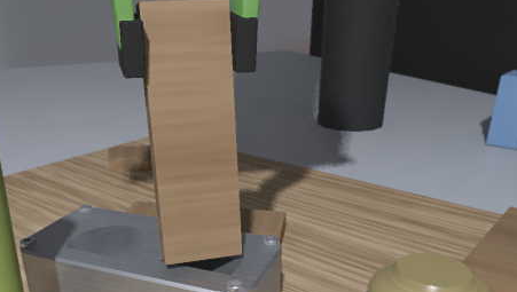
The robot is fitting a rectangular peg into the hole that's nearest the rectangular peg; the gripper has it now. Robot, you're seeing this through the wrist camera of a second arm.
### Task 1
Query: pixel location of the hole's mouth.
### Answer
(201, 261)
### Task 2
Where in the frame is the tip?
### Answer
(201, 254)
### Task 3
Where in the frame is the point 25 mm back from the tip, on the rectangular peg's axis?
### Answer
(195, 185)
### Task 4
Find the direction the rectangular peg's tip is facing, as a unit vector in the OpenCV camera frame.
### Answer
[0.06, 0.94, 0.32]
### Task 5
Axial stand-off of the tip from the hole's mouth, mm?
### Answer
2.5 mm
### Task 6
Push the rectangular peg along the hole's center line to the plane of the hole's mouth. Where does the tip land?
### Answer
(201, 261)
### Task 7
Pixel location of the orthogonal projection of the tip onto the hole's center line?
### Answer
(201, 254)
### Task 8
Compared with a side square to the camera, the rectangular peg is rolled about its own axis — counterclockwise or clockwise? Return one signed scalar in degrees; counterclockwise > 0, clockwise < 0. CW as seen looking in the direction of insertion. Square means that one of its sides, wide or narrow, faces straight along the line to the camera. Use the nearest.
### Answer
+11
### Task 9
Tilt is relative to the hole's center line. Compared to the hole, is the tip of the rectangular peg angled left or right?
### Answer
Right.
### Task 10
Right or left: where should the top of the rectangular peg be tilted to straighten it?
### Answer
right
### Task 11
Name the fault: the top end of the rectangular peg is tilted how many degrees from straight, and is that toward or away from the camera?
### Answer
9 degrees away from the camera
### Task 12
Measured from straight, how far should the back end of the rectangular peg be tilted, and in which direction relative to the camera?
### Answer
9°, toward the camera
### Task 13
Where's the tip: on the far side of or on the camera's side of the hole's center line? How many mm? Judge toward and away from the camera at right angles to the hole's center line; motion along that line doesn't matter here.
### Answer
0.0 mm
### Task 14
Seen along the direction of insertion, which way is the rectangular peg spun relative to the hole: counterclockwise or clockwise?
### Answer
It's spun counterclockwise.
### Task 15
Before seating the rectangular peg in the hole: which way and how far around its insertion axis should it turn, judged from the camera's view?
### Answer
clockwise 38°
